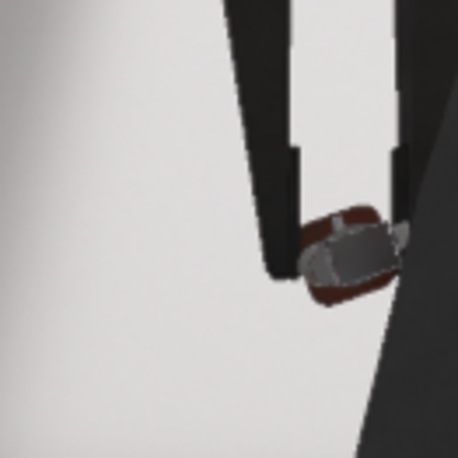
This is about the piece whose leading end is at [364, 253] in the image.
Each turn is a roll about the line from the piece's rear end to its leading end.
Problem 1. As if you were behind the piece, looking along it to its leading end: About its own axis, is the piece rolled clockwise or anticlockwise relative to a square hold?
clockwise

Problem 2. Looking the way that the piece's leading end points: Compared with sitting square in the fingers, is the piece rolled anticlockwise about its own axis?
no
